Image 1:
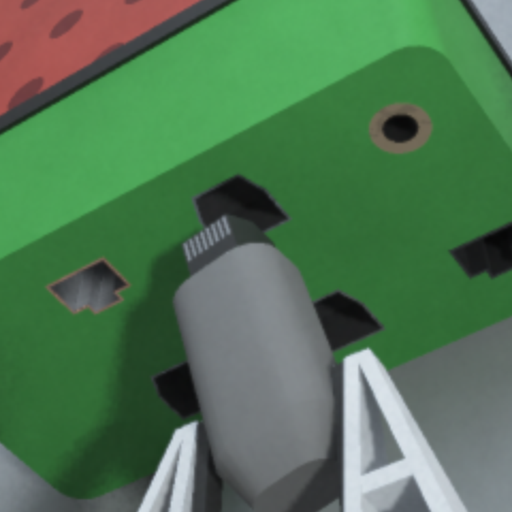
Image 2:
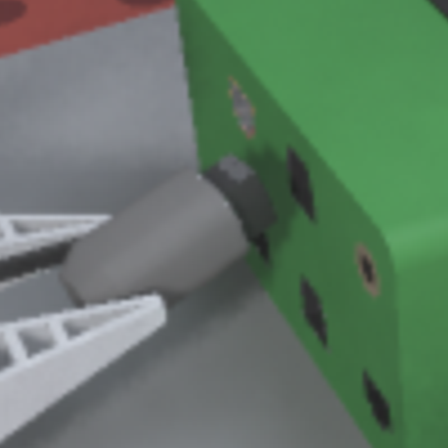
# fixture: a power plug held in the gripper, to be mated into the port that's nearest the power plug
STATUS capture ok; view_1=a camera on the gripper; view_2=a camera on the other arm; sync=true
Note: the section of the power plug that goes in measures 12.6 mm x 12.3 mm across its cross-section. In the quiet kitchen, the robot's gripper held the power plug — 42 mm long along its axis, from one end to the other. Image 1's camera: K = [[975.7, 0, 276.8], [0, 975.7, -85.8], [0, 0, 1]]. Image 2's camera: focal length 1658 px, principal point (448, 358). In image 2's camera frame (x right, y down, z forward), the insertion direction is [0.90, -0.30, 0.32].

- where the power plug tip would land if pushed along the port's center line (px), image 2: (298, 171)

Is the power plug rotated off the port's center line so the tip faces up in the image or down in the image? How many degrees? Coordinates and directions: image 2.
18° up

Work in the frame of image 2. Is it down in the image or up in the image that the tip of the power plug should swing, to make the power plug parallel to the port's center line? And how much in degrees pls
18° down

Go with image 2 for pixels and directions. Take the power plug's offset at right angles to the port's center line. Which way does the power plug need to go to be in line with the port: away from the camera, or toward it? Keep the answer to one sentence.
It needs to go away from the camera.
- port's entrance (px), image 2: (300, 183)
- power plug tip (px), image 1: (223, 245)
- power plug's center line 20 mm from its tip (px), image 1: (257, 349)
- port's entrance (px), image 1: (237, 210)

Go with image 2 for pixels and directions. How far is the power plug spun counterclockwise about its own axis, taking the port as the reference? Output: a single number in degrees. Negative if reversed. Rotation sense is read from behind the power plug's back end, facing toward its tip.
-1
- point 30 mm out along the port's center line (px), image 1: (229, 356)
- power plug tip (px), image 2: (252, 184)
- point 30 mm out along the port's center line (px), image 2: (158, 224)
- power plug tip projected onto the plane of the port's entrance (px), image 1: (226, 203)
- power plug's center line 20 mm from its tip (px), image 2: (171, 241)
